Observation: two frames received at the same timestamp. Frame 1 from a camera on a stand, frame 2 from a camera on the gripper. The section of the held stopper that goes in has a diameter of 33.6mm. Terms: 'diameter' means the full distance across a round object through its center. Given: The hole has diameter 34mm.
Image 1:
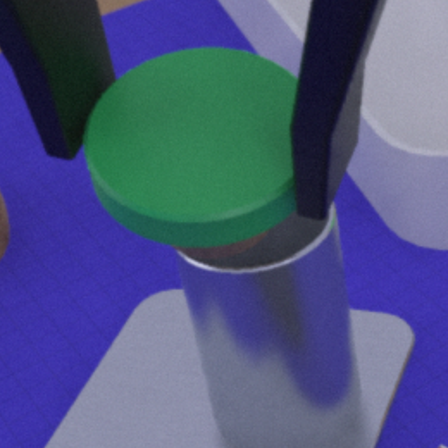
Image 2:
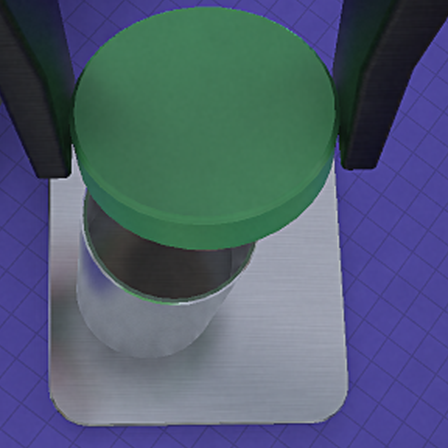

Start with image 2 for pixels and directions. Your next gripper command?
Swing the held stopper's rear end 13° right and 9° toward the camera, pivoting on its lower end. Shift the held stopper 5 mm left and 6 mm toward the camera. Then guide it straight in.

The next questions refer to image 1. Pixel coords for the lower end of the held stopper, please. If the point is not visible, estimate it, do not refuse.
(216, 209)

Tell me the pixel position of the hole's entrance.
(253, 218)

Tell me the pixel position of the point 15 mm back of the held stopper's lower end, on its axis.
(208, 164)

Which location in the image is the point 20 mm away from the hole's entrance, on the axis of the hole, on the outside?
(239, 143)

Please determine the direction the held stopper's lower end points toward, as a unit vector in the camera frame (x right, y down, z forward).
[-0.05, 0.63, 0.78]

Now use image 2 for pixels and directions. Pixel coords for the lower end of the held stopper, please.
(206, 193)

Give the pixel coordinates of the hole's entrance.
(171, 217)

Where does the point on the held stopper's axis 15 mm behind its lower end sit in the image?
(205, 147)

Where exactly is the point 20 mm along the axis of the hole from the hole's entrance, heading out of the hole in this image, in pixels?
(184, 180)

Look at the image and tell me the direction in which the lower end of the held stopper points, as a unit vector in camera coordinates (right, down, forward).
[0.02, 0.41, 0.91]

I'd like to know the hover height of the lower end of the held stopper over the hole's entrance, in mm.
4 mm

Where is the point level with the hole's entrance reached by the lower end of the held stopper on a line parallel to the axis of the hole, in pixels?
(203, 201)

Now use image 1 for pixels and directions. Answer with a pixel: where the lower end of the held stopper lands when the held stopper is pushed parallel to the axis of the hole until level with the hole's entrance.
(219, 225)

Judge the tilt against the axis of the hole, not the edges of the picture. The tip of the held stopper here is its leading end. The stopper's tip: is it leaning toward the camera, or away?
away

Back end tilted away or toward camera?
toward
